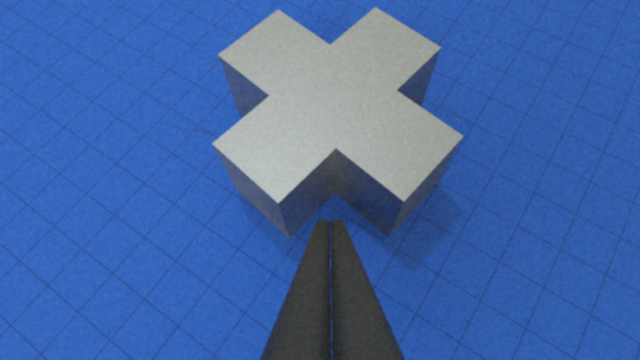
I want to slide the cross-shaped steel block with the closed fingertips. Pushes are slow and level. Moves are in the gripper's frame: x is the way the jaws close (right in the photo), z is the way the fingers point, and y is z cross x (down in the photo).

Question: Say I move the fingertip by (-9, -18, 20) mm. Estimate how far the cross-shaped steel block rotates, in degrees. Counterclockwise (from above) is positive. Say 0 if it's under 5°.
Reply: -16

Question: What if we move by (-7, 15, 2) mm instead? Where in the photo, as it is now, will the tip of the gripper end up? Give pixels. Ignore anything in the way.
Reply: (309, 272)
